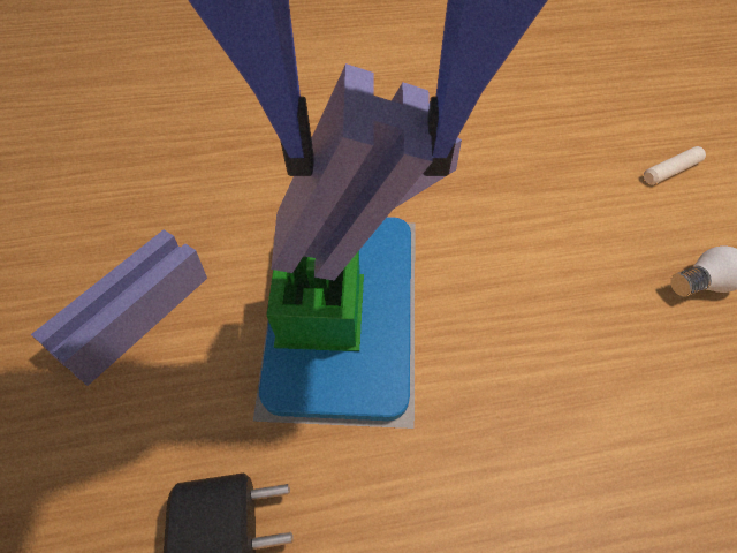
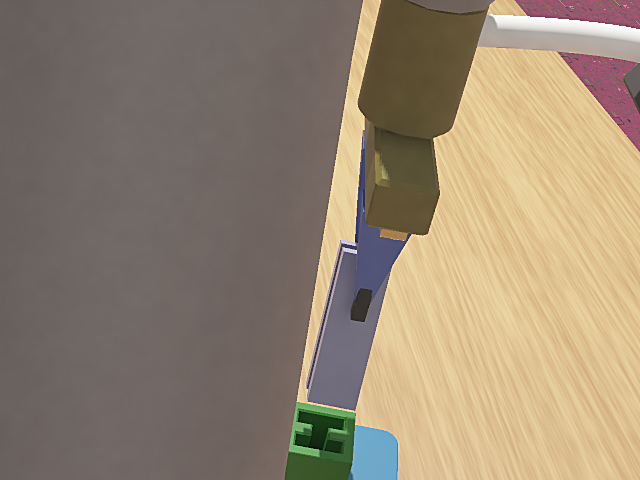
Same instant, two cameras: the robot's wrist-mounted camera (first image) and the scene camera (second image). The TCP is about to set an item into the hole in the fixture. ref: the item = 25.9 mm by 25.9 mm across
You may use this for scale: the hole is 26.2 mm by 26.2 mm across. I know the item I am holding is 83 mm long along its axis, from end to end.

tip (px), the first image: (305, 246)
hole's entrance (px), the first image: (314, 278)
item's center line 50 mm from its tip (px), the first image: (347, 178)
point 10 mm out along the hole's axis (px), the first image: (312, 267)
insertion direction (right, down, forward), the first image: [0.00, 0.47, 0.88]
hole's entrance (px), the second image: (320, 430)
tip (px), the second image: (330, 396)
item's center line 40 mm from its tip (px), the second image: (347, 327)
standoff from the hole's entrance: 28.0 mm
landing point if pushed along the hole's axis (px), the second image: (320, 432)
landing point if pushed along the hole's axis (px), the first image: (311, 278)
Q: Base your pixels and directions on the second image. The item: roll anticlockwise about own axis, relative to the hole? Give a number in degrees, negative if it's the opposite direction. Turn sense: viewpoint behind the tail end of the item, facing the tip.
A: 3
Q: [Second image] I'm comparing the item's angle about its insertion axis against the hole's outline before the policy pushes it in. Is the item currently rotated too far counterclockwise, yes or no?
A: Yes.
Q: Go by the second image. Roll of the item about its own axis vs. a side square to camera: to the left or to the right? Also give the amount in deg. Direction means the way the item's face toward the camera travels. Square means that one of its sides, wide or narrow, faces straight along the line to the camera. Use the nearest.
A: right, 9°
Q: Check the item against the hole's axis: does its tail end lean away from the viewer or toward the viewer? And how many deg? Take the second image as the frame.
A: away, 22°
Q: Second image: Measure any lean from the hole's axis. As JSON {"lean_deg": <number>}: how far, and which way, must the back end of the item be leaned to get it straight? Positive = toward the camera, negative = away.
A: {"lean_deg": 22}
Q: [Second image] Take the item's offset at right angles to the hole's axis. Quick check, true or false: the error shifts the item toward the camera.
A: True
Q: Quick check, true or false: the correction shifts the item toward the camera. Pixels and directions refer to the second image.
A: False
